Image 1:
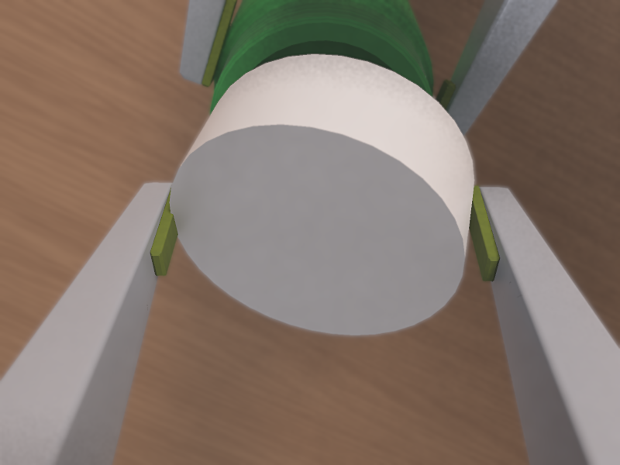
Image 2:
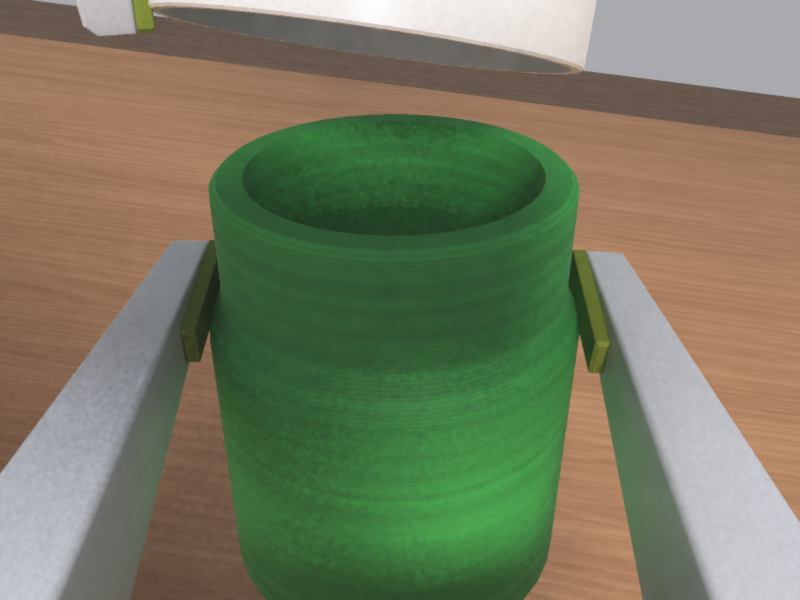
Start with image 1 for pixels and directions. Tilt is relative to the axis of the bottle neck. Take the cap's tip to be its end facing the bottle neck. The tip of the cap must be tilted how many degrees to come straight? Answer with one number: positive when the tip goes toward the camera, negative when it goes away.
-13°
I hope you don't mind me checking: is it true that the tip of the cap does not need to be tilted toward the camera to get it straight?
Yes
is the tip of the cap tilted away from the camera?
no
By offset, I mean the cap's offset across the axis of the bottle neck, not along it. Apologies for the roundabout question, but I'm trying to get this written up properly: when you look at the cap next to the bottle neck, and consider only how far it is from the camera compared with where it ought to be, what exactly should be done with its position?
Move it closer to the camera
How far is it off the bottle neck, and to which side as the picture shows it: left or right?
3 mm to the right
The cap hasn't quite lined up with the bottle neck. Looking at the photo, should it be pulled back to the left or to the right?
It should be pulled back to the left.
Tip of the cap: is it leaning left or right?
Right.
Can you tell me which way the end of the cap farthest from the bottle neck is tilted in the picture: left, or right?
Left
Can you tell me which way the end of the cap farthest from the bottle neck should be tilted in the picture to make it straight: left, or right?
Right
